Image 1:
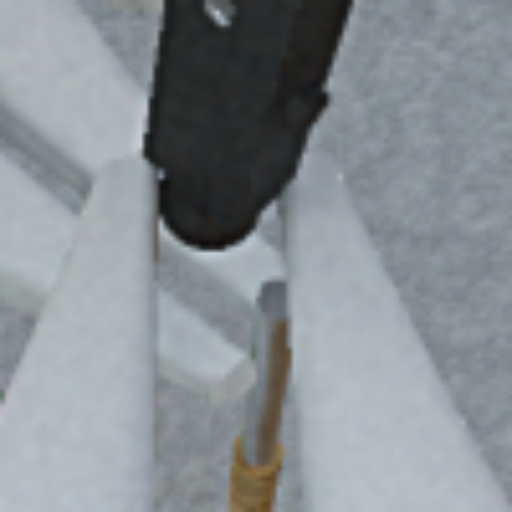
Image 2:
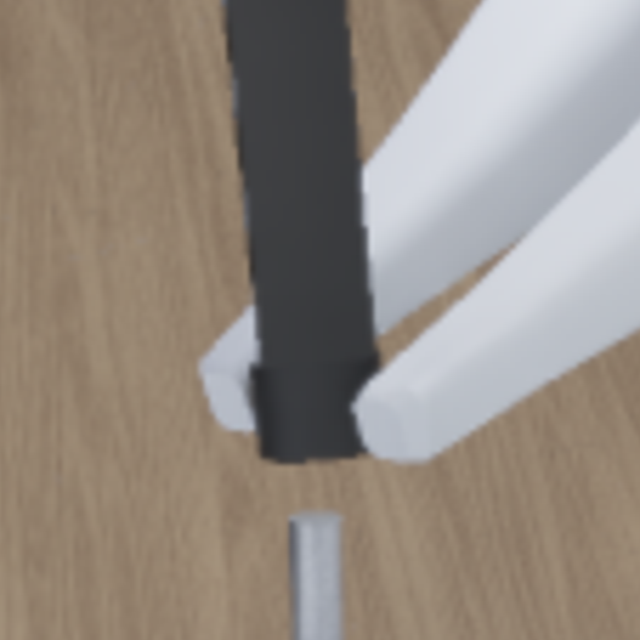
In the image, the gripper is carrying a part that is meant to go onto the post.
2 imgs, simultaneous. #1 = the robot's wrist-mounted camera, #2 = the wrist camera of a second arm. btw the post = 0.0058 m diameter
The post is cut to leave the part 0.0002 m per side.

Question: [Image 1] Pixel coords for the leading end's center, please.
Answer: (208, 205)
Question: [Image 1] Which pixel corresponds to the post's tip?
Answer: (279, 298)
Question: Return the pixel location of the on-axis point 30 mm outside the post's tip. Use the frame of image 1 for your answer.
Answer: (295, 185)
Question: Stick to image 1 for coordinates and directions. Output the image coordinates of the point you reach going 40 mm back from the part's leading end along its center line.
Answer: (252, 22)
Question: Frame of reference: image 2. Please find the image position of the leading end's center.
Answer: (324, 452)
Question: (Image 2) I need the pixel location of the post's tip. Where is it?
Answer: (314, 518)
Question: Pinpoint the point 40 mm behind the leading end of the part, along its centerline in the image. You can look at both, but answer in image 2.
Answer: (284, 31)
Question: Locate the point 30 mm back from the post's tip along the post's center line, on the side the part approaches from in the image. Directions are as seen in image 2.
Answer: (306, 234)
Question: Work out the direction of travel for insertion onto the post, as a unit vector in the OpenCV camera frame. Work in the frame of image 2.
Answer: [0.03, 0.95, 0.31]
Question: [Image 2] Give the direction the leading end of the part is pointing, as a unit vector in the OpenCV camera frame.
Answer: [0.10, 0.96, 0.25]
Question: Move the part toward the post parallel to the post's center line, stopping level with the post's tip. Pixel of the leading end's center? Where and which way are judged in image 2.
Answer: (326, 546)
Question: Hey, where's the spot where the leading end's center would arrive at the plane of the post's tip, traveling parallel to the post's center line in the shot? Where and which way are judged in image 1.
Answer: (207, 240)
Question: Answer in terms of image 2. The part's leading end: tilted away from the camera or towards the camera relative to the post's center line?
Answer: towards
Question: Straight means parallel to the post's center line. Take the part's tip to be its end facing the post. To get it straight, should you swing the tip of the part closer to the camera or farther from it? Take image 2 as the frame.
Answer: farther
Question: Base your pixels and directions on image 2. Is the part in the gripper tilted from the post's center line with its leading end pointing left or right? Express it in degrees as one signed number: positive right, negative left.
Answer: +3.9
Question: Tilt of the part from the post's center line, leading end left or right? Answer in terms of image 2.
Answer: right
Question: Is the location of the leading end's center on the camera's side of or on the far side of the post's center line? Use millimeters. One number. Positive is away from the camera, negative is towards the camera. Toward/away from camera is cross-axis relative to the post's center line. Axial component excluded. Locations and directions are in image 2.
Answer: -12.4
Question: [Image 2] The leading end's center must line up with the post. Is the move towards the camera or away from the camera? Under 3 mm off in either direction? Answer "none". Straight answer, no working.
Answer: away
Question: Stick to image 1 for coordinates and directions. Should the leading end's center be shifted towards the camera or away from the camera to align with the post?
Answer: towards
